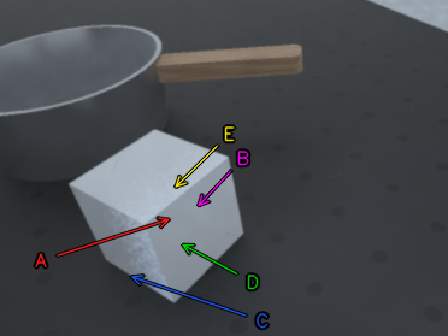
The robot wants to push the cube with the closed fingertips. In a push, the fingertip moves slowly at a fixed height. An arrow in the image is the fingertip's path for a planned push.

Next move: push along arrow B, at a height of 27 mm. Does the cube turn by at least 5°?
Yes
